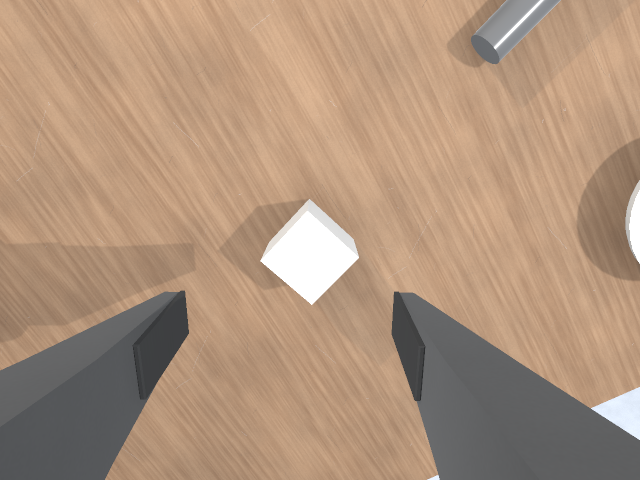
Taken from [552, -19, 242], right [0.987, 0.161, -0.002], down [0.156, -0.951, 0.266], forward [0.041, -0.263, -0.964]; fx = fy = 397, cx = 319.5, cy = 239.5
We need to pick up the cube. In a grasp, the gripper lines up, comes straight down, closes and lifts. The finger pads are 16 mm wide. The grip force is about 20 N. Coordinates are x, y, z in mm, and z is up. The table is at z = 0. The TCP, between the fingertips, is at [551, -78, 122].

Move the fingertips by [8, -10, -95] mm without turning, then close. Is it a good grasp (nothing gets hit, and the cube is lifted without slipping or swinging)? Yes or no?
Yes
